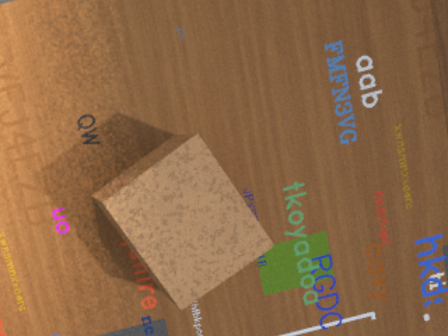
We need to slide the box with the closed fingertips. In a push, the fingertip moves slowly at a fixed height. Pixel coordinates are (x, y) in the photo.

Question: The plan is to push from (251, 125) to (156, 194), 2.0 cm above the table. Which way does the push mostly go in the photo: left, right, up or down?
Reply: left

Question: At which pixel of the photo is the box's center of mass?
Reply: (177, 219)

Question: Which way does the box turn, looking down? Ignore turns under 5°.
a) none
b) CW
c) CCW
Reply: c
